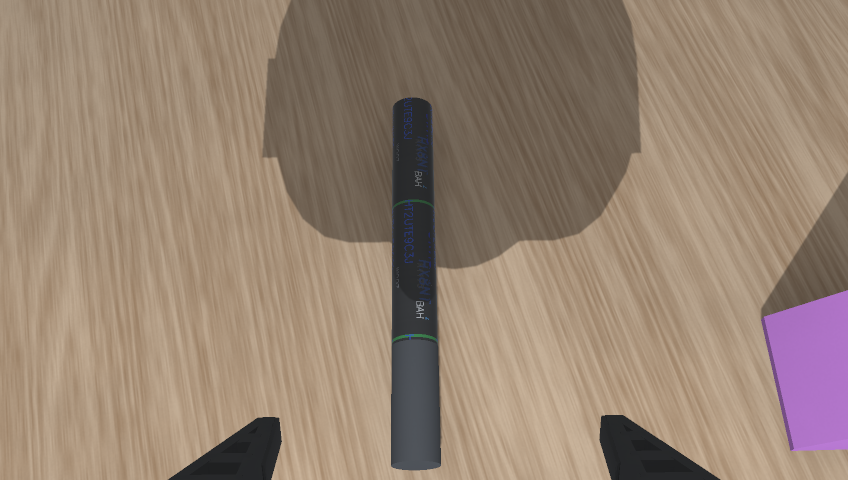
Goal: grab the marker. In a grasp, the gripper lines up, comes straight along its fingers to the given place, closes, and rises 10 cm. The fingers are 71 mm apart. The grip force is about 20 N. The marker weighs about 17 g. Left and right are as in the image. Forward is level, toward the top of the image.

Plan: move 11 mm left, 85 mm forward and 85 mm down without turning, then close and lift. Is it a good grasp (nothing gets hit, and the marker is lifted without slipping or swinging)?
Yes.
